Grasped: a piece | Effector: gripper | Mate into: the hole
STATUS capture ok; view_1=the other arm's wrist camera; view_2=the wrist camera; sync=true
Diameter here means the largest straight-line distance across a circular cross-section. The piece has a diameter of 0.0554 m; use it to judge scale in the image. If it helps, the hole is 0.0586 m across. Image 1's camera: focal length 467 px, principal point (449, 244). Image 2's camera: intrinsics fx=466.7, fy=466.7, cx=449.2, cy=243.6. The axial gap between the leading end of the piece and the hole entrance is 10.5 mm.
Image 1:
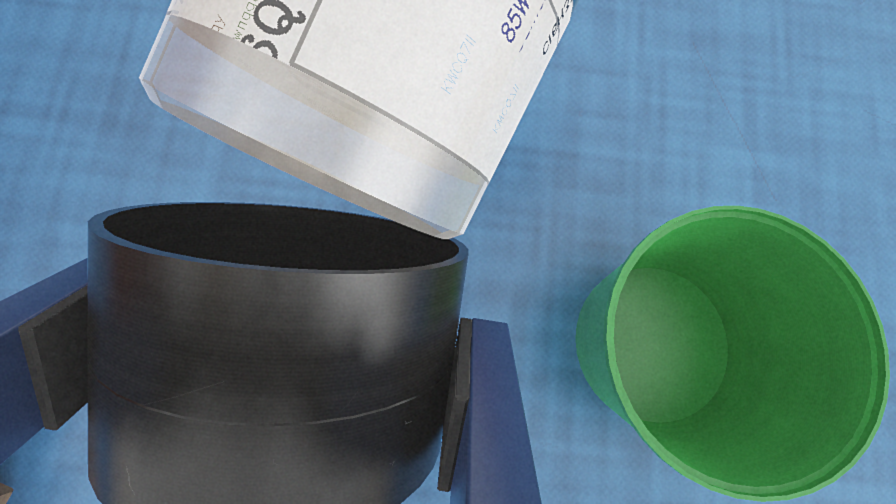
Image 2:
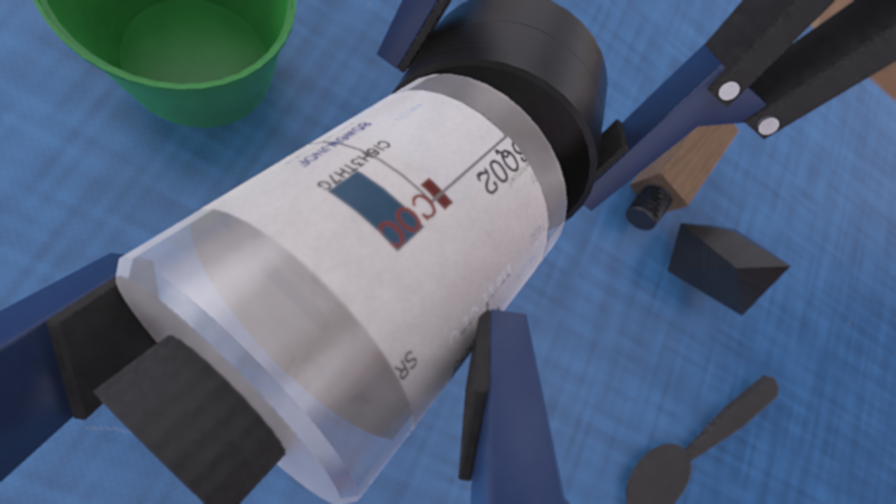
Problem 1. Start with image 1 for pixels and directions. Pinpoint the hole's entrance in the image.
(301, 228)
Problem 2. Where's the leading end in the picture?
(315, 173)
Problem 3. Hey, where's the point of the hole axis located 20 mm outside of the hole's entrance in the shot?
(310, 117)
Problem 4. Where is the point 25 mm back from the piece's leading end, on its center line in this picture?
(377, 40)
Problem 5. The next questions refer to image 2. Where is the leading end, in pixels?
(470, 176)
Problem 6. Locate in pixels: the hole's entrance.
(482, 163)
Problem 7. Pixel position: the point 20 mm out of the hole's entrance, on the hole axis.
(463, 212)
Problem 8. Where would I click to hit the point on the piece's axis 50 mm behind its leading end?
(334, 299)
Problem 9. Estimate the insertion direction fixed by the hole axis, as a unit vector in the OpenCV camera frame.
[0.28, -0.74, 0.62]
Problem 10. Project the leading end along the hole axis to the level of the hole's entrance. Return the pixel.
(480, 152)
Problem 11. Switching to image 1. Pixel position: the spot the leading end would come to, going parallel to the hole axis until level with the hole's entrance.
(310, 232)
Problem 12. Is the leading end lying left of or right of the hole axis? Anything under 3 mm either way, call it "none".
none
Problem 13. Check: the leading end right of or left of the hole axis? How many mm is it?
right, 1.6 mm
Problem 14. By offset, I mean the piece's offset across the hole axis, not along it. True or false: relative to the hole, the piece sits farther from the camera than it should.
False
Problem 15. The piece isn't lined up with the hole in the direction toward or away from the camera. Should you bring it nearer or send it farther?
Farther
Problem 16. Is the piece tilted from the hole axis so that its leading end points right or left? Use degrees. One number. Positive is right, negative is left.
-19
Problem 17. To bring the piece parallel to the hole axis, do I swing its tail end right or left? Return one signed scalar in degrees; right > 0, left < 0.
-19
